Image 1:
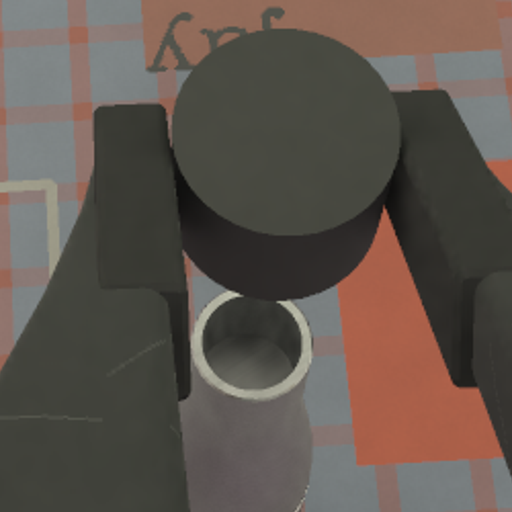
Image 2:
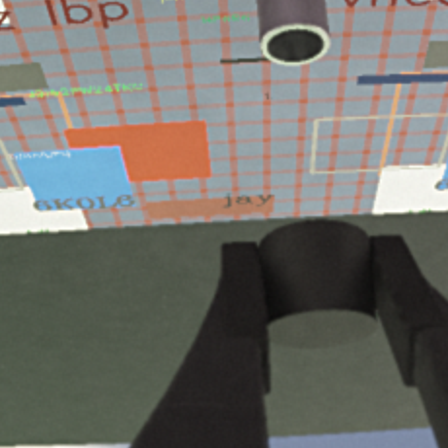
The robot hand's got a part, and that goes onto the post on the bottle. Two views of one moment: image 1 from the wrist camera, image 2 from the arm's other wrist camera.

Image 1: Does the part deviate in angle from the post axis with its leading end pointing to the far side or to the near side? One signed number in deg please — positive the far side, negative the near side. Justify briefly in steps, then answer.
Leading end at (274, 203)
10 mm back along its center line: (281, 157)
If it were straight, that would be at (281, 157)
The difference has a component of 0.1 px to the near side
At about 10.9 px/mm, that's 0.1 / 10.9 = 0.0 mm
Its back end leans asin(0.0 / 10) = 0° that way
So: 0
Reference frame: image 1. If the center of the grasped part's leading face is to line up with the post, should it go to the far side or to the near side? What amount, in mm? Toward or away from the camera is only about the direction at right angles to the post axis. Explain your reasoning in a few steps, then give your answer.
Image 1: leading end at (274, 203), post at (252, 342)
Image 2: leading end at (313, 242), post at (295, 46)
Let g be the gap along the axis, d the offset away from image 1's camera, and s the offset to the right in image 1
s ≈ 0.2 mm
In image 1 it looks 12.4 mm out along the axis: 0.32 g + 0.95 d = 12.4
In image 2 it looks 32.8 mm out along the axis: 0.81 g + 0.55 d - 0.17 s = 32.8
Solving: g = 41.1 mm, d = -0.8 mm
So: far side, 0.8 mm
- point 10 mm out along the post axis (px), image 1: (256, 311)
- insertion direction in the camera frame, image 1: [0.04, 0.41, 0.91]
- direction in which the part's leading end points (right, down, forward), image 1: [0.04, 0.41, 0.91]
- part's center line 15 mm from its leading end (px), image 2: (320, 327)
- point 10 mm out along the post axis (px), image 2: (299, 90)
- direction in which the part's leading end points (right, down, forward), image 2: [-0.04, -0.92, 0.38]
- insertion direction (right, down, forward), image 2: [-0.04, -0.92, 0.38]
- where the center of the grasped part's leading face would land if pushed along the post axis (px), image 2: (295, 43)
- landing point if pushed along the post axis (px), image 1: (253, 349)
